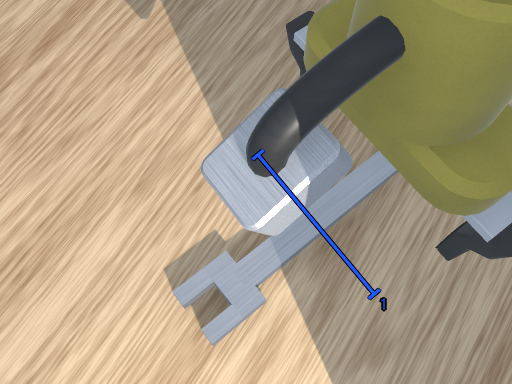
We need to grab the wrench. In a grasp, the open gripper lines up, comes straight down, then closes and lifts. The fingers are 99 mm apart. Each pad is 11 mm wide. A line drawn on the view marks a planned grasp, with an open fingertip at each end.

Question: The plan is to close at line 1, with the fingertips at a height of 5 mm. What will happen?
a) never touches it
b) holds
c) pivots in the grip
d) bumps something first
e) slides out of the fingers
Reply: b

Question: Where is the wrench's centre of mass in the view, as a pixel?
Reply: [312, 222]
